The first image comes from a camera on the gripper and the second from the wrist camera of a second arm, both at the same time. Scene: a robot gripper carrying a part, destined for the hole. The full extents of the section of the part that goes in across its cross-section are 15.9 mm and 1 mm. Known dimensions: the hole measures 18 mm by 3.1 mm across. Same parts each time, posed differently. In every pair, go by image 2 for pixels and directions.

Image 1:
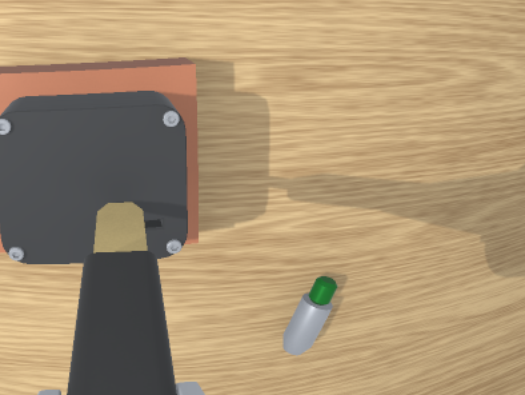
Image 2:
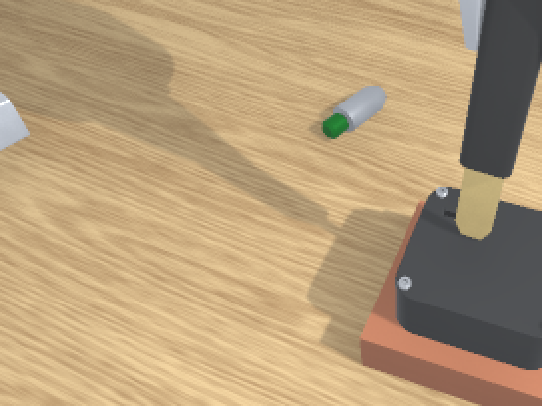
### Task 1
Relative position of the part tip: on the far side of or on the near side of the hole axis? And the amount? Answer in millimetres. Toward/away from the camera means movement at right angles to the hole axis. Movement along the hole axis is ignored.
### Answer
Near side, 11.7 mm

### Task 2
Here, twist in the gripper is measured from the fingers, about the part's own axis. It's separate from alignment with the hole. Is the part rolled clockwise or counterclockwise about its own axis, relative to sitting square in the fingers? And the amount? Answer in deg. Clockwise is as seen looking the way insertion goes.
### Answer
0°

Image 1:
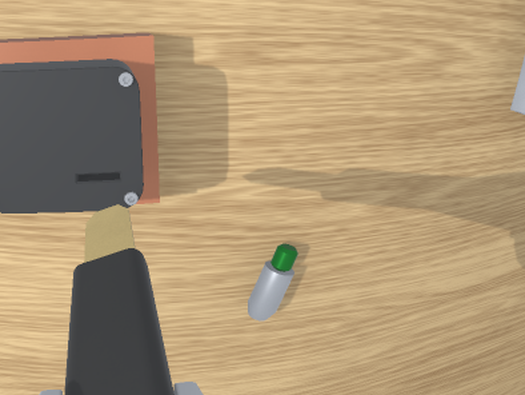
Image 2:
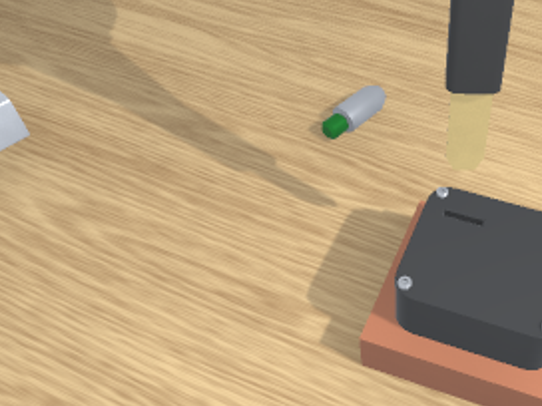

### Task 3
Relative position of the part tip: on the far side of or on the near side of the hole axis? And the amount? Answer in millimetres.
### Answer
Far side, 3.0 mm

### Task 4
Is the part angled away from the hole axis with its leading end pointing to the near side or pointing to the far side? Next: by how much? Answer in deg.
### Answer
0°

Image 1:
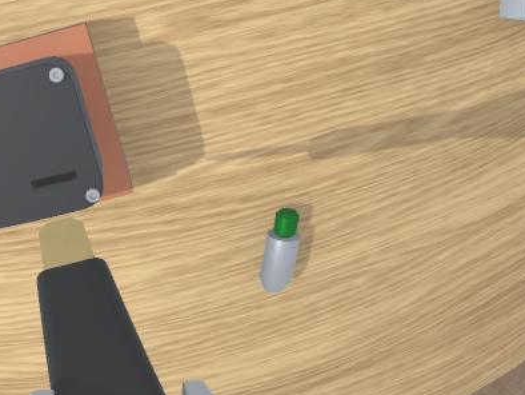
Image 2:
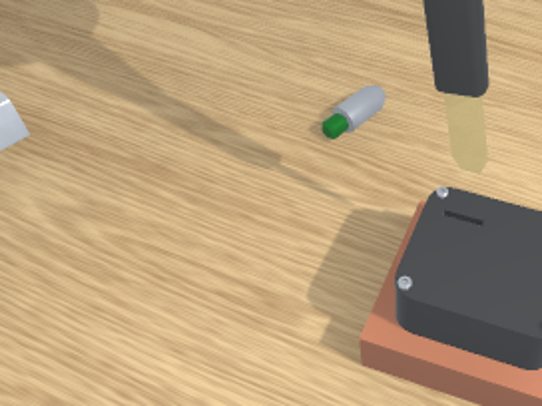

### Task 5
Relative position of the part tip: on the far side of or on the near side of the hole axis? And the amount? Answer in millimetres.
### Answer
Far side, 8.7 mm

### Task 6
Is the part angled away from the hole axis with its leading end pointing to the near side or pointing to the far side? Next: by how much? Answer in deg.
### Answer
Near side, 2°

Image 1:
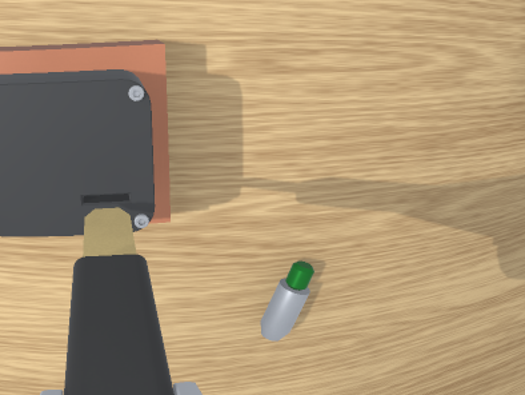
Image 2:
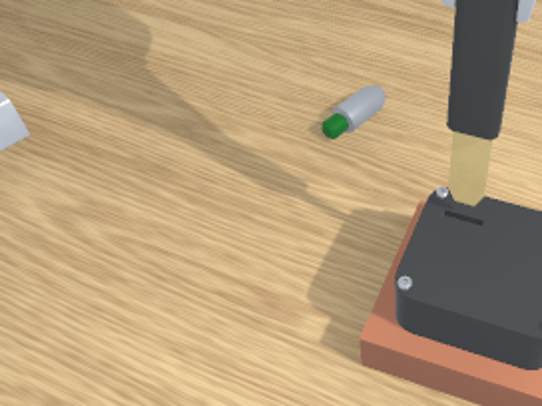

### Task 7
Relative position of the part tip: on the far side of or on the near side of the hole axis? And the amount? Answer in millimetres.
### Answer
0.0 mm

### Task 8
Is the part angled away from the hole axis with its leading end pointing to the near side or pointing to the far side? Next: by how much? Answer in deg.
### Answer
0°
